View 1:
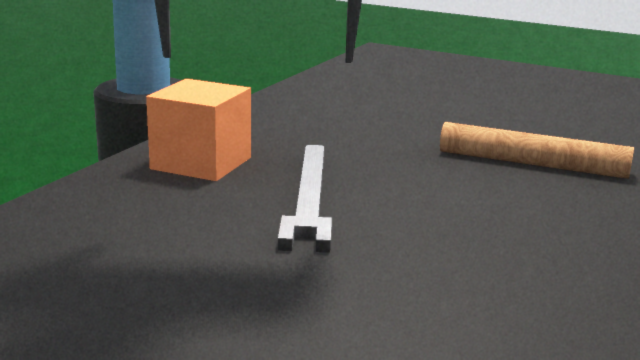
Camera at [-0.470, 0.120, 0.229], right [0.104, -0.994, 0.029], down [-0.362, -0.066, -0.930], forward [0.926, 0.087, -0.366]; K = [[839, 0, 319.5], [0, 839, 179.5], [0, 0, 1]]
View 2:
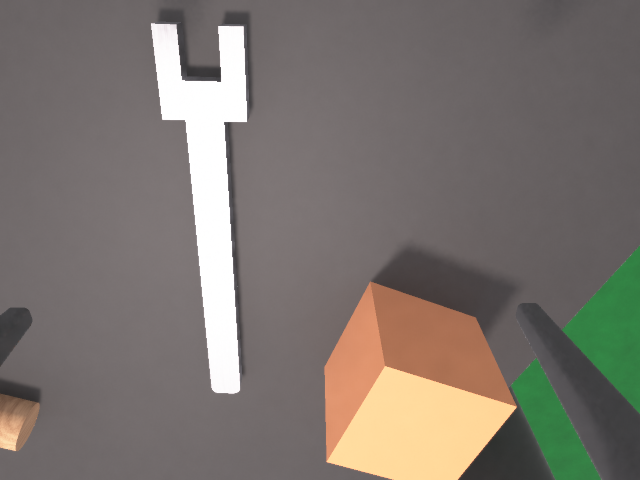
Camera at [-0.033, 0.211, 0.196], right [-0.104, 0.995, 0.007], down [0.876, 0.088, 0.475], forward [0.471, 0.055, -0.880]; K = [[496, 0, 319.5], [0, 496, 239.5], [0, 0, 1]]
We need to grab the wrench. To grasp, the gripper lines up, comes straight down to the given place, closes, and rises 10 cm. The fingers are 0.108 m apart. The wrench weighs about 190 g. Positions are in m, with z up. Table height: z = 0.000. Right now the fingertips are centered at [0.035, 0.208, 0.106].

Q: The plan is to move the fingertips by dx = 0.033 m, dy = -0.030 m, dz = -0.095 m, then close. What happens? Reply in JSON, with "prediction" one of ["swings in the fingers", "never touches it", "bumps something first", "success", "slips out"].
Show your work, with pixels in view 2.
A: Open fingertips: [85, 234] and [343, 232]
Their height above the table: 0.011 m
Way in: clear.
Between the pads: nothing. They close 0.002 m short of it.
Answer: {"prediction": "never touches it"}
